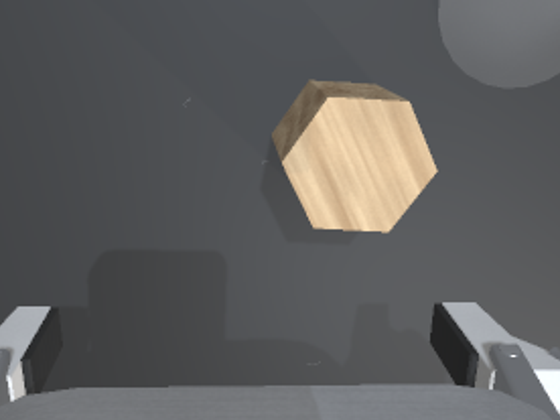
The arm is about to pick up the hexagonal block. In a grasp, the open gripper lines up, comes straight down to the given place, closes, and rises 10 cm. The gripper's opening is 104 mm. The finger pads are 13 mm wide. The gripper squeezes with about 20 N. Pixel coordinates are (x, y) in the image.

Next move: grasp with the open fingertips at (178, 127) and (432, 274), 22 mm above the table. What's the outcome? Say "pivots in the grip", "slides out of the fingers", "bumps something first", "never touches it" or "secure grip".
slides out of the fingers
